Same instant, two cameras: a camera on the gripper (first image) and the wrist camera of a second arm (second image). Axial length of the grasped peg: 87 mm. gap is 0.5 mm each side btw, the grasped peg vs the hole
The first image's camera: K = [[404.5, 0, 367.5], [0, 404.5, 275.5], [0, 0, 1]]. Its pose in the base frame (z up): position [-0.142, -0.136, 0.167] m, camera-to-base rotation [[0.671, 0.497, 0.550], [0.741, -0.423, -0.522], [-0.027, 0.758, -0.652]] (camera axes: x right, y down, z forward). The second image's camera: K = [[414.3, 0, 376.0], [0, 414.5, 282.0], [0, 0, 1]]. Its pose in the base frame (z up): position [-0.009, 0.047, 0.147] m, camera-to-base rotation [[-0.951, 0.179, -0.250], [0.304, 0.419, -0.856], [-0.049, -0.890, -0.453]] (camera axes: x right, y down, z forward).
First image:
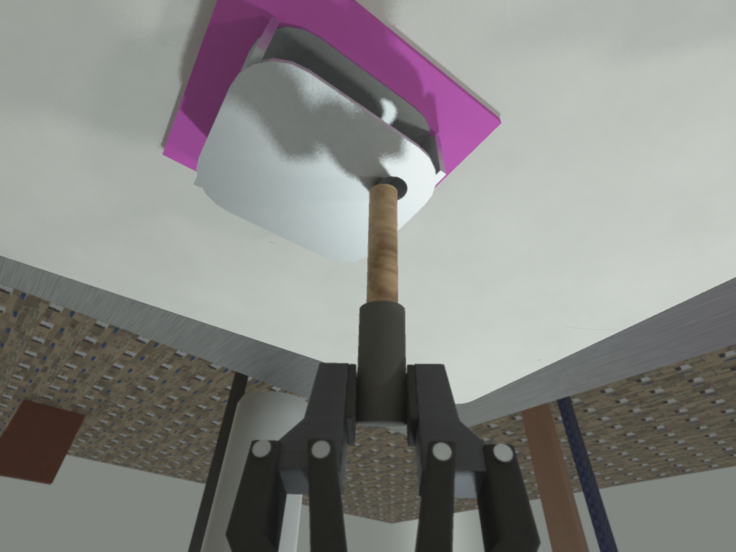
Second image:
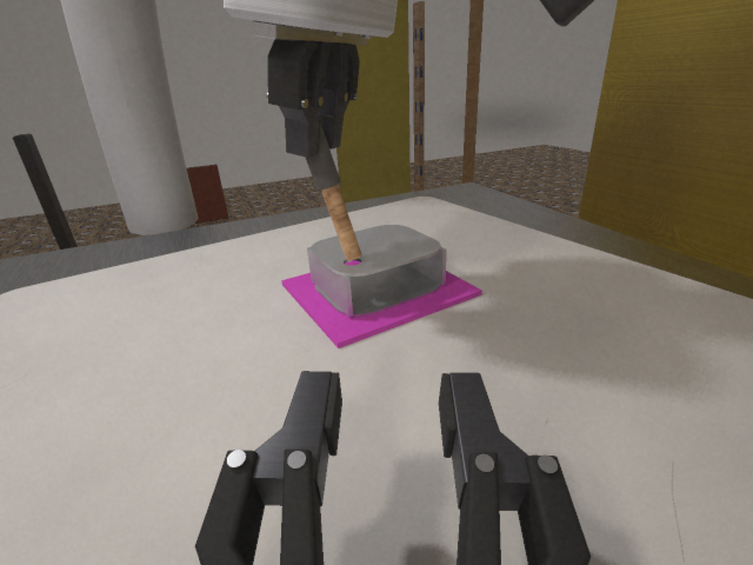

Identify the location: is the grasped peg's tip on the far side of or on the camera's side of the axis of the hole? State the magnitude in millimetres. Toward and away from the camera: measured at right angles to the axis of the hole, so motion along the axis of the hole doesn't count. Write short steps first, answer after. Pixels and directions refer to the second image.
The second image: tip at (354, 257), hole at (352, 261)
The first image: tip at (383, 192), hole at (392, 189)
Let g be the gap along the axis, d the offset away from the second image's camera, and s the offset to the right in the second image
s ≈ 1.3 mm
In the second image it looks 2.9 mm out along the axis: 0.91 g + 0.4 d = 2.9
In the first image it looks -3.6 mm across the axis (right is positive): -0.9 d - 0.43 s = -3.6
Solving: g = 1.7 mm, d = 3.4 mm
=> 3.4 mm to the far side
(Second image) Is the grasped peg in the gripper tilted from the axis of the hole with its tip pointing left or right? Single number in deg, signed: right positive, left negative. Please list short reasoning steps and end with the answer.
Tip at (354, 257)
50 mm back along its center line: (328, 184)
If it were straight, that would be at (348, 182)
The difference has a component of 20.1 px left
At about 1.62 px/mm, that's 20.1 / 1.62 = 12.4 mm
Its rear end leans asin(12.4 / 50) = 14° that way, so its tip points right
=> +14
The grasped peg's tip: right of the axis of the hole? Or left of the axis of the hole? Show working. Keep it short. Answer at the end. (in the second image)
Tip at (354, 257), hole at (352, 261)
Gap along the axis ≈ 1.7 mm
Pushed straight in, it lands at (354, 259)
Its miss has a component of 2.0 px right
Scale that way ≈ 1.5 px/mm
Offset = 2.0 / 1.5 = 1.3 mm
=> right
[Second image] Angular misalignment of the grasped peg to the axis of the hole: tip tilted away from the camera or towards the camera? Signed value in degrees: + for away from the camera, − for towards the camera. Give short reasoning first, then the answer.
If it were straight, the grasped peg would be seen about 67° from end-on
It's seen about 75° from end-on
Its rear end leans 75 - 67 = 8° away from the camera, so its tip points towards the camera
=> -8
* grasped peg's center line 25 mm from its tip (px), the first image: (382, 248)
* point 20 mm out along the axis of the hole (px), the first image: (392, 222)
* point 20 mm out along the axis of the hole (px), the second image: (350, 233)
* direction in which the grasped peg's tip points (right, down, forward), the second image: [0.31, 0.89, 0.33]
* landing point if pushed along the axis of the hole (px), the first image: (383, 189)
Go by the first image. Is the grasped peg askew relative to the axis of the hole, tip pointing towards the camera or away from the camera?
towards
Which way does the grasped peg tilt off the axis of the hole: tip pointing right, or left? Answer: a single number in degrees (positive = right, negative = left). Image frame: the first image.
+1
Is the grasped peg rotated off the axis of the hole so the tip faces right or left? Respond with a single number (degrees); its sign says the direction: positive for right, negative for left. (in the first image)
+1
